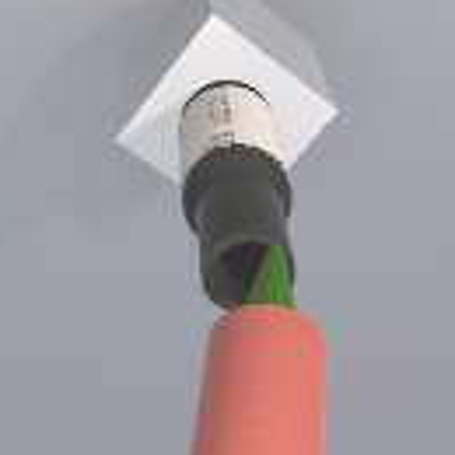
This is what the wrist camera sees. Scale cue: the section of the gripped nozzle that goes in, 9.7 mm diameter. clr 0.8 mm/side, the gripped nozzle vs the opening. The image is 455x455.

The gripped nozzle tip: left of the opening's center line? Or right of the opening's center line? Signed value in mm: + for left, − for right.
-5
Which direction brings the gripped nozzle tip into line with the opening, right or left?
Left
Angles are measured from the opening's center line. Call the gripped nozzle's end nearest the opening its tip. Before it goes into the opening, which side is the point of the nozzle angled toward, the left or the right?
It's angled toward the right.
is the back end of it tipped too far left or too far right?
left
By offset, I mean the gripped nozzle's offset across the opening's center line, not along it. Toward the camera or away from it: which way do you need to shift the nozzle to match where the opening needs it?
Away
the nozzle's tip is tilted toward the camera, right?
yes
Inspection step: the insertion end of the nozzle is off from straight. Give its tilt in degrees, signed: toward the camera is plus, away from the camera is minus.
10°
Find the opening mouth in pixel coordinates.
[248, 274]
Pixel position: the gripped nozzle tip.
[275, 248]
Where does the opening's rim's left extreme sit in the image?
[212, 280]
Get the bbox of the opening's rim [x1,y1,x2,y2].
[211, 242, 284, 305]
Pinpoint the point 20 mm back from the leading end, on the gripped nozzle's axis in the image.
[267, 341]
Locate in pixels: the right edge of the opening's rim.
[284, 268]
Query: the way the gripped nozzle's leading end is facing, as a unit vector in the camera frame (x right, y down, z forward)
[0.12, -0.67, 0.73]
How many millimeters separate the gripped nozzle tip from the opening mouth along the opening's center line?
2 mm
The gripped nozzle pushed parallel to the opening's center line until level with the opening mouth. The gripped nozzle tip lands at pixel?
[274, 242]
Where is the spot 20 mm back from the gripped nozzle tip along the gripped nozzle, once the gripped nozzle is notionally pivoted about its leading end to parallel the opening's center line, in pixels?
[290, 318]
